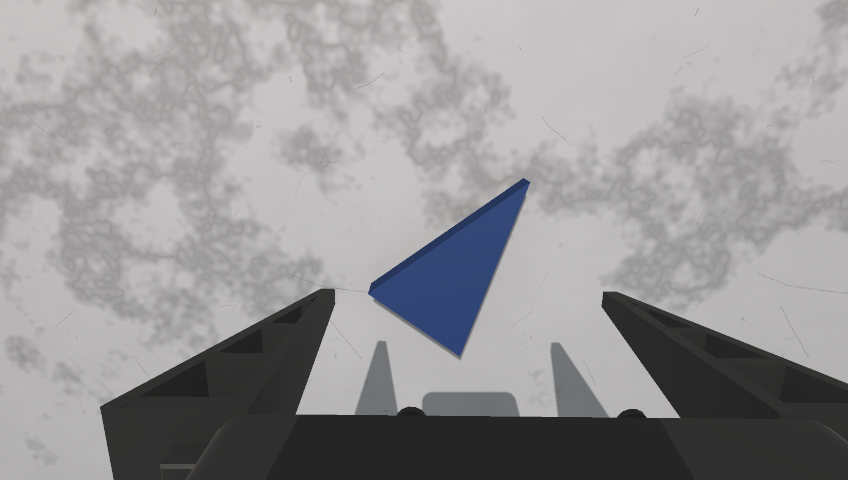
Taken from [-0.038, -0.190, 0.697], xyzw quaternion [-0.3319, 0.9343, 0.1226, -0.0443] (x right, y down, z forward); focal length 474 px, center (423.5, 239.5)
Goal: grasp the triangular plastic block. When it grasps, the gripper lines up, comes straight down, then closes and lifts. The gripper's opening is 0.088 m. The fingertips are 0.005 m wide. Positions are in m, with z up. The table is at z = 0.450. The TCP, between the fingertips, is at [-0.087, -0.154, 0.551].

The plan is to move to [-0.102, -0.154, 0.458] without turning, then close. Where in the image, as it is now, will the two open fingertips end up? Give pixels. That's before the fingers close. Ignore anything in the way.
[391, 247] and [558, 249]

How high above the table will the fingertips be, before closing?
0.008 m

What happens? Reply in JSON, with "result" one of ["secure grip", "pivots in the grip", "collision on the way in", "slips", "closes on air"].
{"result": "secure grip"}

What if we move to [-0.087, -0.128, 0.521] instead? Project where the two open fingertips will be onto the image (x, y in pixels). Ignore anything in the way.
[310, 314] and [529, 316]

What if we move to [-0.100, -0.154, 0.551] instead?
[366, 319] and [630, 322]

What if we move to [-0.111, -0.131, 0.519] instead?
[363, 340] and [576, 343]

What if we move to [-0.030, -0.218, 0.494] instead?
[341, 40] and [562, 43]
